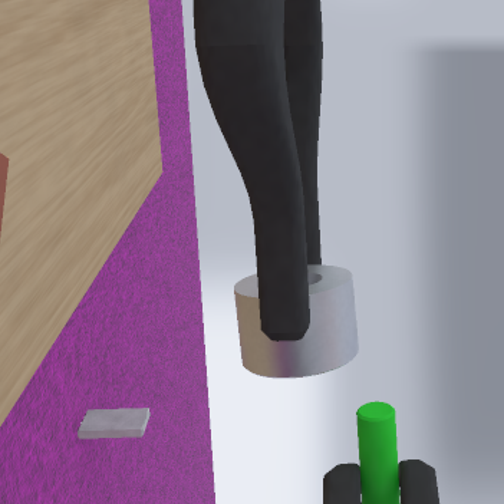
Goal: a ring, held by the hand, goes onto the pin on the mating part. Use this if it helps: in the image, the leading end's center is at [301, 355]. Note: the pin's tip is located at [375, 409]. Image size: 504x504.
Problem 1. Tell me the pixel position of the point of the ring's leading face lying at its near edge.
[299, 378]

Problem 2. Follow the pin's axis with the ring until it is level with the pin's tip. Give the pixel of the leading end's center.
[305, 415]

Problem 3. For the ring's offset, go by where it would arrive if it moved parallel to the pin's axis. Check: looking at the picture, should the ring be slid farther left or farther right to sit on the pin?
Farther right

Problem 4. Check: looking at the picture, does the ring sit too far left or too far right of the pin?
Too far left

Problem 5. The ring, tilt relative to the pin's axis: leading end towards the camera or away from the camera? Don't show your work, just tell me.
Towards

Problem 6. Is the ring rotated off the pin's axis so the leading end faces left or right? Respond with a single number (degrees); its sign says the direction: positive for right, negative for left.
1
